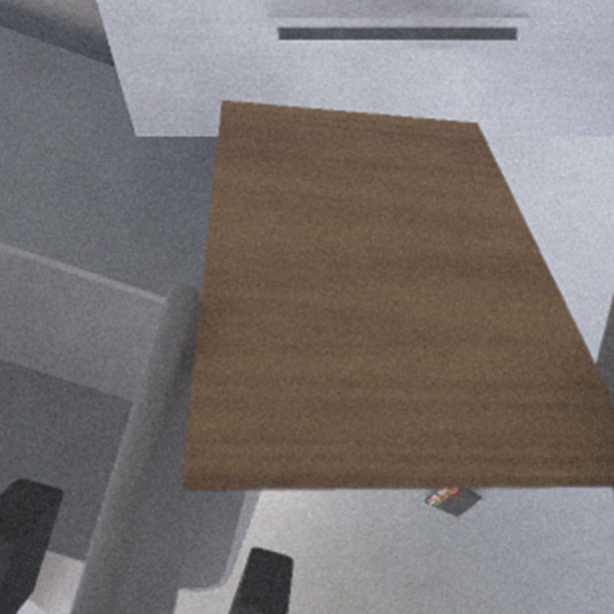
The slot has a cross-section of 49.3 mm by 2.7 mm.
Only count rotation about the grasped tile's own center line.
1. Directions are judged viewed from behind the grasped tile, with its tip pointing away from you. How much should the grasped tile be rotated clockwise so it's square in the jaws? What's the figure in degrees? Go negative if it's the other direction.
-9
